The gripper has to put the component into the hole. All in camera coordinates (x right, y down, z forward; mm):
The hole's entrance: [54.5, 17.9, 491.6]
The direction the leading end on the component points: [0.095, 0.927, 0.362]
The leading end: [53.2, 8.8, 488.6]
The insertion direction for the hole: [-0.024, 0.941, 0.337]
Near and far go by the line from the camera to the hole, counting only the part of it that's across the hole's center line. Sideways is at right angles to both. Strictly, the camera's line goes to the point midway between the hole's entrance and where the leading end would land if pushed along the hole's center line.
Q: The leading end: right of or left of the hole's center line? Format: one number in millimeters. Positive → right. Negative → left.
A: -2

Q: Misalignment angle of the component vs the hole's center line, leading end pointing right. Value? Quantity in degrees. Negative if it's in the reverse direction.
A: 7

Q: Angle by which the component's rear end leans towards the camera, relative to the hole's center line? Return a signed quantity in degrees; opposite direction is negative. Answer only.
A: 2
